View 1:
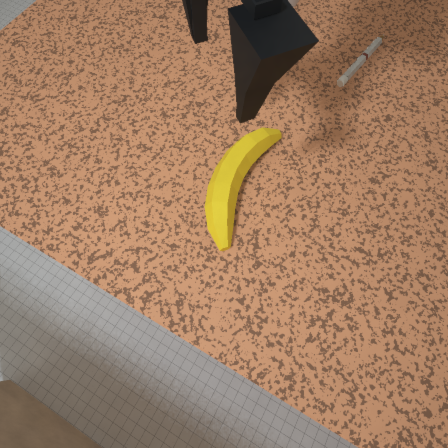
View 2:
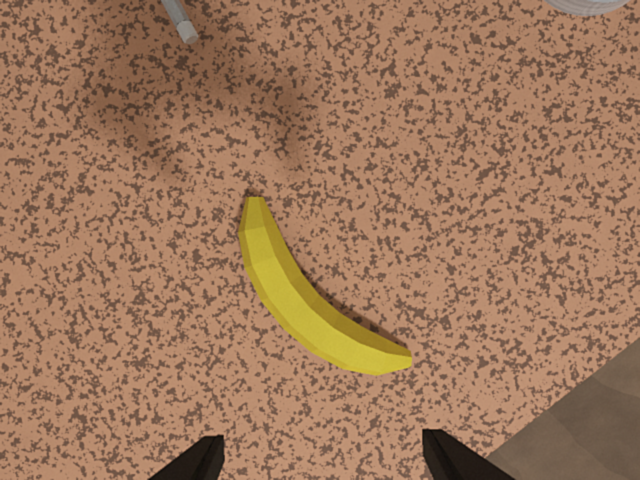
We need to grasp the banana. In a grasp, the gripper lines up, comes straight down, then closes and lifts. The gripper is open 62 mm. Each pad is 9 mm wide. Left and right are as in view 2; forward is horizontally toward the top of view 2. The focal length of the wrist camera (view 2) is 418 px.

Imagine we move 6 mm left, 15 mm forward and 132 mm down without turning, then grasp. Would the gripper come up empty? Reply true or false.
true
